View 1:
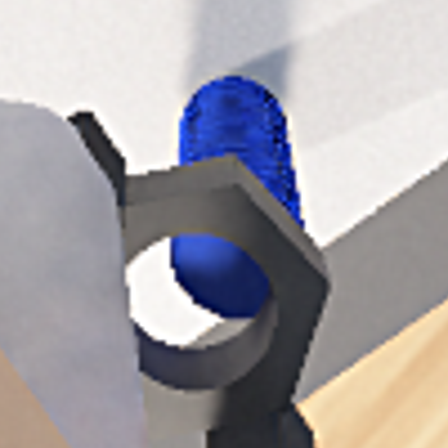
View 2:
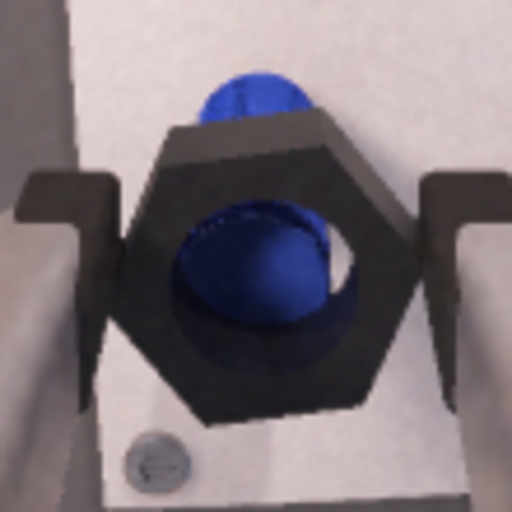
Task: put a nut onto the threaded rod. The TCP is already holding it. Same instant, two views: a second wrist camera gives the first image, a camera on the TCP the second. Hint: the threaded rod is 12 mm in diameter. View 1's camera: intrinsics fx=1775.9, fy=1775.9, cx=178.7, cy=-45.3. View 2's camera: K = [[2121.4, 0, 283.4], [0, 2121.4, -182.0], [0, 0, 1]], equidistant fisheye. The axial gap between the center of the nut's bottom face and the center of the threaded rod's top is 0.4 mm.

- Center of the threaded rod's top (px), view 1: [238, 256]
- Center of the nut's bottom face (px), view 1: [193, 274]
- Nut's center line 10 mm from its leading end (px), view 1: [194, 312]
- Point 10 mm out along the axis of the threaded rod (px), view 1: [240, 295]
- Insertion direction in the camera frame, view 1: [0.02, -0.14, 0.99]
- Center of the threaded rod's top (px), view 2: [252, 292]
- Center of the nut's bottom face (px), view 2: [265, 241]
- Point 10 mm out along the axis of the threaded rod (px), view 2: [250, 338]
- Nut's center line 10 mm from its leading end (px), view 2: [263, 288]
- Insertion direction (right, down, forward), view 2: [0.00, -0.11, 0.99]
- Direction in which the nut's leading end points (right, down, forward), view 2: [0.00, -0.13, 0.99]
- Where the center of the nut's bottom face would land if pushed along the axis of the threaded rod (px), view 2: [265, 240]
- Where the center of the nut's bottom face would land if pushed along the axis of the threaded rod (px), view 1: [193, 272]
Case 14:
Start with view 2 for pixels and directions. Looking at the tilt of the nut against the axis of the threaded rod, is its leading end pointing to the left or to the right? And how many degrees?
0 degrees
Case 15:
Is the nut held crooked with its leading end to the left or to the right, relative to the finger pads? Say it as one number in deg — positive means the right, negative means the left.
0
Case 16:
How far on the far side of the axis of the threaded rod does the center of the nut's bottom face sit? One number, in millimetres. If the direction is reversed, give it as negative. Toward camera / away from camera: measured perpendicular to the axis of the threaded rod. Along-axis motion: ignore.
-4
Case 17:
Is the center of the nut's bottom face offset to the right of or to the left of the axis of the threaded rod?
Right
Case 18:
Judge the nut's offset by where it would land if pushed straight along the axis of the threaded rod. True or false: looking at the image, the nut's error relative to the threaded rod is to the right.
True
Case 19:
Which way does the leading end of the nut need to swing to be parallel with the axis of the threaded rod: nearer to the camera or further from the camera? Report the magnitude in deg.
1 degree further
